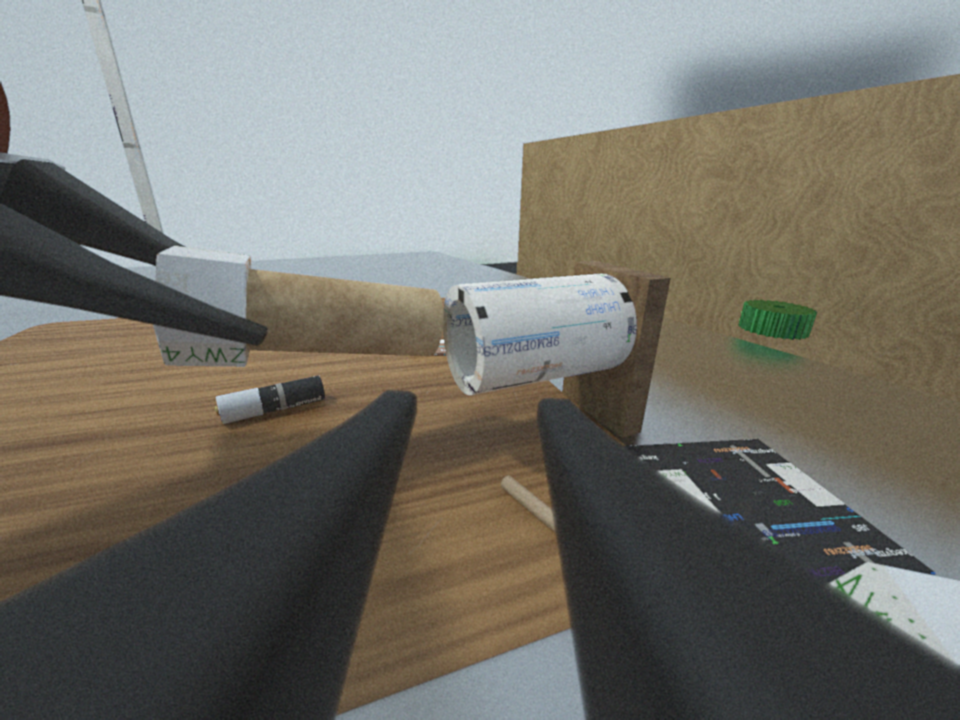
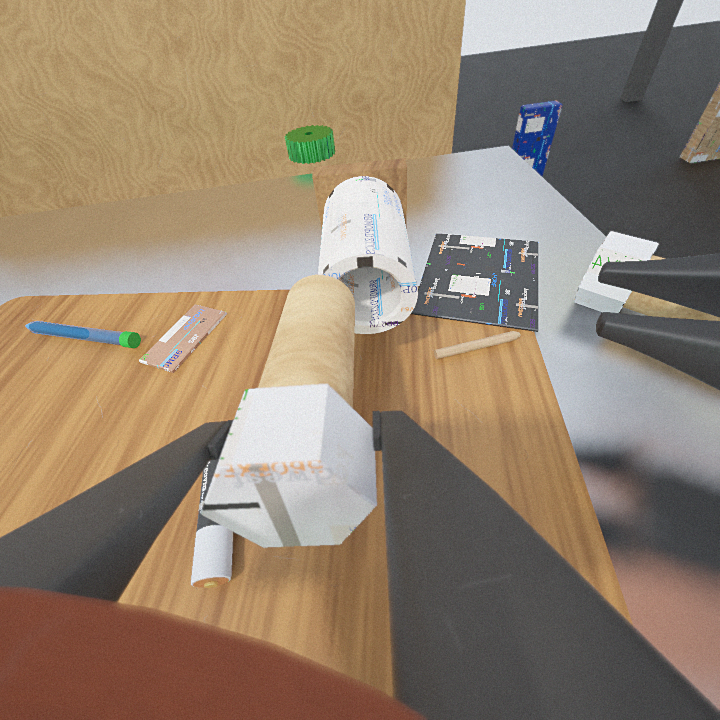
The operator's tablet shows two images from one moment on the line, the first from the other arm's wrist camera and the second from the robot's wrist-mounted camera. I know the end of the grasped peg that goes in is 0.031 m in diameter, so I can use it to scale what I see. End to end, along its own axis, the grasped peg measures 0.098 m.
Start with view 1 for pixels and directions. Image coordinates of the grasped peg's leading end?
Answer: (431, 323)
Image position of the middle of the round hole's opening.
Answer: (460, 340)
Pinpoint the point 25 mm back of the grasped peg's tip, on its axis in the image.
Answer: (376, 319)
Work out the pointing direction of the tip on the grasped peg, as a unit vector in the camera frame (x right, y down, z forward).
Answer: [0.89, 0.03, 0.45]
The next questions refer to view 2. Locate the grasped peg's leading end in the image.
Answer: (321, 306)
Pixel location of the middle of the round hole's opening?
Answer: (367, 298)
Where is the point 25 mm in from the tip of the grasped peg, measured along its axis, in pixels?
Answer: (315, 338)
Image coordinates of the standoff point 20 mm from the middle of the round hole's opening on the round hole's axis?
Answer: (368, 328)
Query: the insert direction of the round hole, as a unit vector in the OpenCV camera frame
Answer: [-0.02, -0.76, 0.65]
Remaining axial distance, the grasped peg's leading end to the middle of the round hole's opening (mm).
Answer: 6 mm
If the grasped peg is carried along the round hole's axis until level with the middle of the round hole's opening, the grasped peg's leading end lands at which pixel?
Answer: (321, 297)
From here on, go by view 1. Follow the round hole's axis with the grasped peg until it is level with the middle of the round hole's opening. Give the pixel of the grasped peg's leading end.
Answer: (444, 321)
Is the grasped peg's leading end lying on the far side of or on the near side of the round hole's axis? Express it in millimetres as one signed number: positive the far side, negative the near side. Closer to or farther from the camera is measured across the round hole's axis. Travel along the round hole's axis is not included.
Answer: 19
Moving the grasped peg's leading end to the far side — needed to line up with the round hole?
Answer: no
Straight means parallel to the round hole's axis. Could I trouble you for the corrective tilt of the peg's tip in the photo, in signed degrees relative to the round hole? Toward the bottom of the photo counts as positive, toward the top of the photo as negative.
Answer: -10°
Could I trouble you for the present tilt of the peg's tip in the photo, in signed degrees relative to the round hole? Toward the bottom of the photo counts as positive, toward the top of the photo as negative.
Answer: +10°
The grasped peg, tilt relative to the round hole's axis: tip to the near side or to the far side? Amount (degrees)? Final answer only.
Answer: far side, 3°
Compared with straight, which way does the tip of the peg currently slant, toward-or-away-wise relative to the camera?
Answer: Away from the camera
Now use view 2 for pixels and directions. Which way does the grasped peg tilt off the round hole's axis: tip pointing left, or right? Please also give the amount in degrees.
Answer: right, 2°
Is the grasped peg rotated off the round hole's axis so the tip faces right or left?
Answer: right
